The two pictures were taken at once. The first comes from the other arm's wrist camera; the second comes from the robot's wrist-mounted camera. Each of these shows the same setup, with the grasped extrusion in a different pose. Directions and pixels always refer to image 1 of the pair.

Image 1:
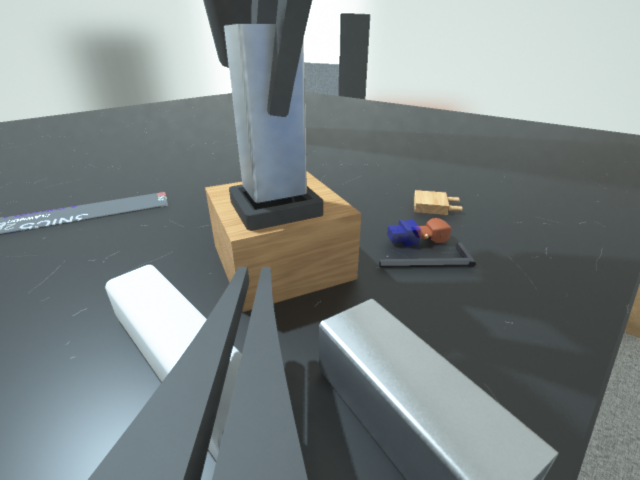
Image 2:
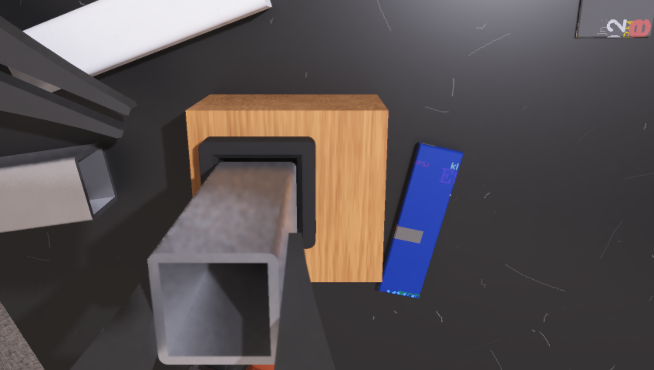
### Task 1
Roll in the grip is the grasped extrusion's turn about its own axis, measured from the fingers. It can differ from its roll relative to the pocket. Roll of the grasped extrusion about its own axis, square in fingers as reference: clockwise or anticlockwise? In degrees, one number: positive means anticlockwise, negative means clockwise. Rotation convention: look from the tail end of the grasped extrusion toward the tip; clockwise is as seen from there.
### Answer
0.0

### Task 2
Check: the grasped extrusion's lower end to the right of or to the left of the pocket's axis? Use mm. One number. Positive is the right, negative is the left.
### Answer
0.0

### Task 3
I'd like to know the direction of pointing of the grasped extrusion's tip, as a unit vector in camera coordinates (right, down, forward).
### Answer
[0.01, 0.87, 0.49]

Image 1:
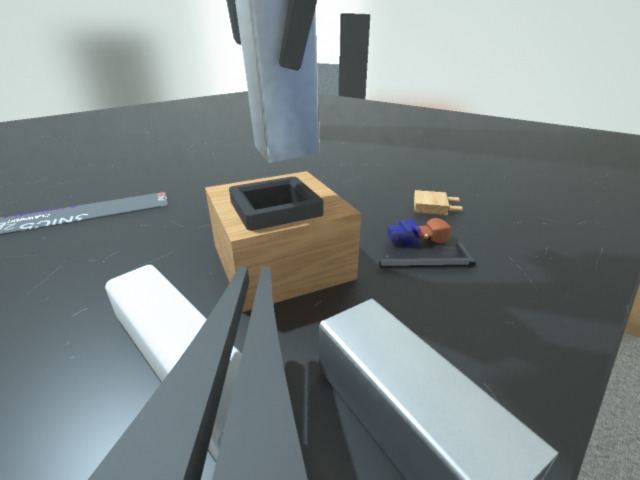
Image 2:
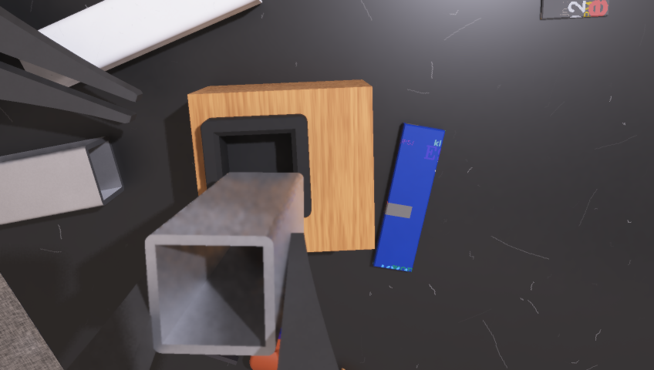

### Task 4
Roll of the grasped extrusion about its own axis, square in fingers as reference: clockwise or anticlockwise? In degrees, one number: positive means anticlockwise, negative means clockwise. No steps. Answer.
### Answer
0.0

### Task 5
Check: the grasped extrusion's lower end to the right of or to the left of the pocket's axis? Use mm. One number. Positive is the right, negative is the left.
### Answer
+8.5

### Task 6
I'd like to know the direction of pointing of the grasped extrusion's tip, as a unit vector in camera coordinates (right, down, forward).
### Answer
[0.04, 0.82, 0.56]

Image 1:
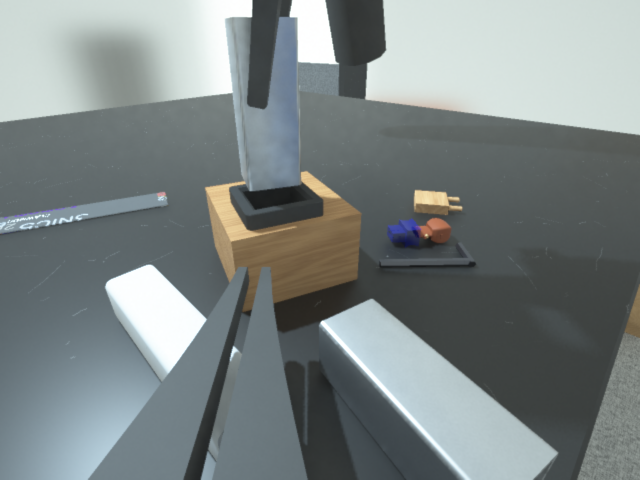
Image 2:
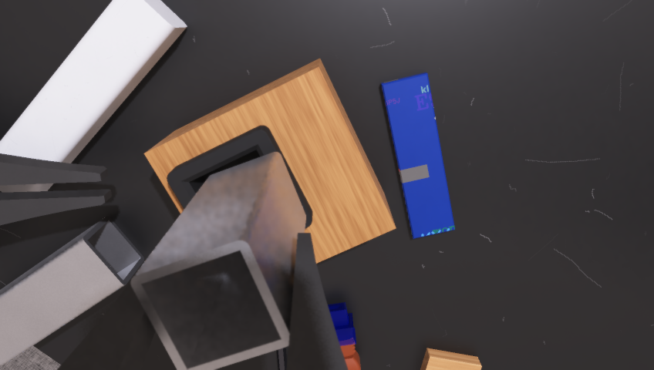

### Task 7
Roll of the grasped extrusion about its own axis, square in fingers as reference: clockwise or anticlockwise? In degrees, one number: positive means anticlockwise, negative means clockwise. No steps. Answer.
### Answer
+20.5

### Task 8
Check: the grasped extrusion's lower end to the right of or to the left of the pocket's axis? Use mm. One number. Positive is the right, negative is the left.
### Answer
-1.6

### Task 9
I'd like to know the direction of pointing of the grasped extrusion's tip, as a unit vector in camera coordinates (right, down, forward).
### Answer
[0.00, 0.87, 0.50]

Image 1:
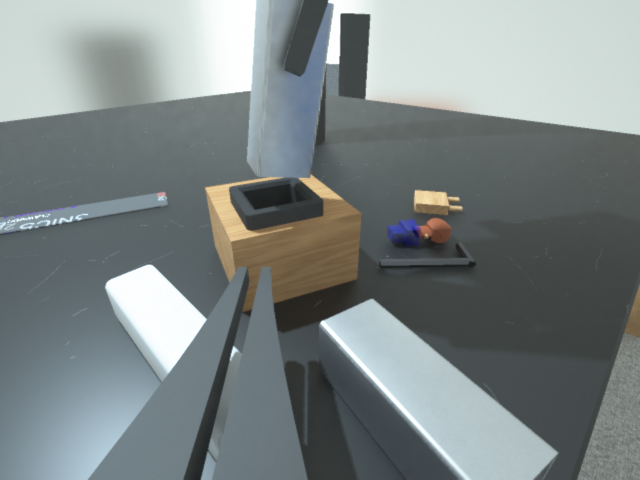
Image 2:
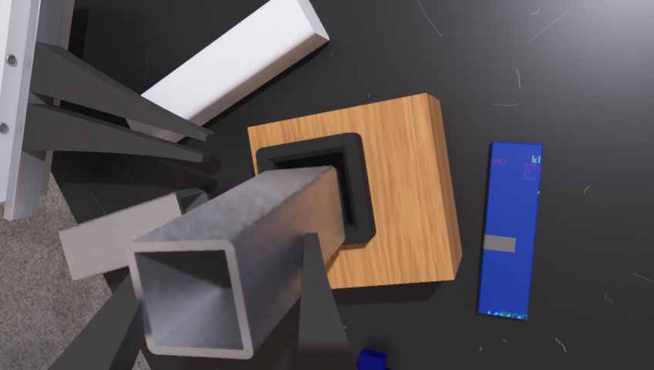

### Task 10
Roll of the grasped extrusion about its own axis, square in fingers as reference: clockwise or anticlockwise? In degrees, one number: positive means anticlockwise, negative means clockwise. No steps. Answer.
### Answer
+8.3

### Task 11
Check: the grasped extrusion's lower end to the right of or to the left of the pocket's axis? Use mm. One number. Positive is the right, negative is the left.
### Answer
+3.0

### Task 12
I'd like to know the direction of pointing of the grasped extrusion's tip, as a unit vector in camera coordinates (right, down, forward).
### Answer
[-0.14, 0.89, 0.44]

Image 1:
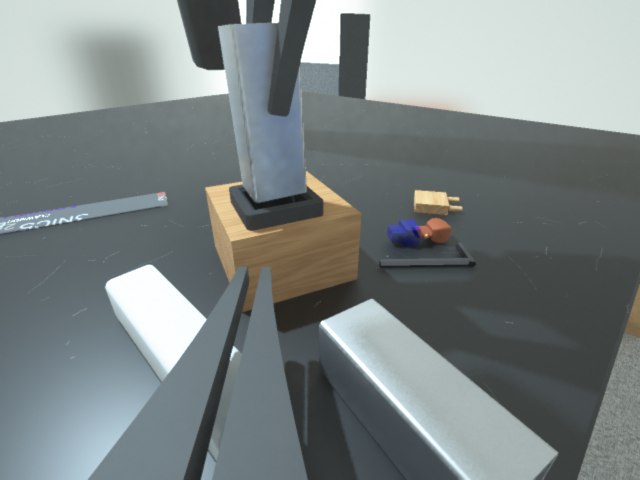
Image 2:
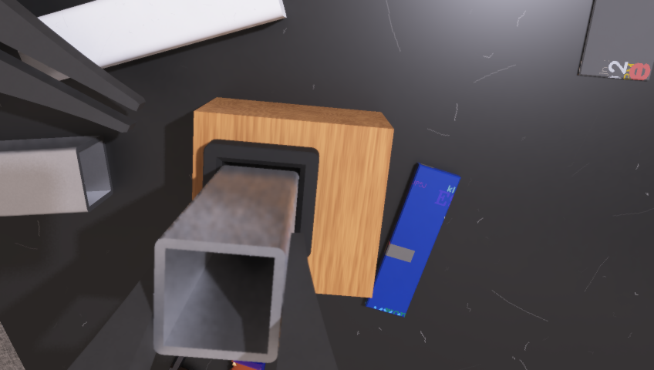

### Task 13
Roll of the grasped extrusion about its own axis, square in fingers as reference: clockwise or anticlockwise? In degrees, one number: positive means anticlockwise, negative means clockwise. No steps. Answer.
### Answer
-5.4

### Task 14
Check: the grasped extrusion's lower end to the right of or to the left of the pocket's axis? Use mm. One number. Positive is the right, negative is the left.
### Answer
+0.1

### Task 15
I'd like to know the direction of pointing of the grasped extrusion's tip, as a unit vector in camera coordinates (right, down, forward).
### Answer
[0.05, 0.86, 0.50]
